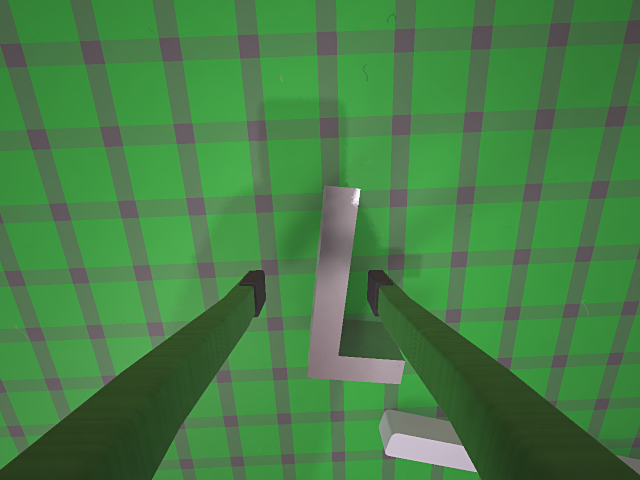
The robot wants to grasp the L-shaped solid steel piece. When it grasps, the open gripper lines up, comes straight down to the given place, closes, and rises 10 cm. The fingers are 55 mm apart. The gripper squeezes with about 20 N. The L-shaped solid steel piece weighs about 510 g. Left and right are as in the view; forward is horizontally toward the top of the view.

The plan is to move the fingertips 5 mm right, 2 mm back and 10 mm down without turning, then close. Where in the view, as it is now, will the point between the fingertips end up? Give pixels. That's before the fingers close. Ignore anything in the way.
(325, 281)

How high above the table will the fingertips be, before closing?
9 mm

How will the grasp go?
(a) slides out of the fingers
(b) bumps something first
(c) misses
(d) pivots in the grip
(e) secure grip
e

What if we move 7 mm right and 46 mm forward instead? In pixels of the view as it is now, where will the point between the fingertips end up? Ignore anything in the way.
(329, 199)

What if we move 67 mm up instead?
(316, 392)
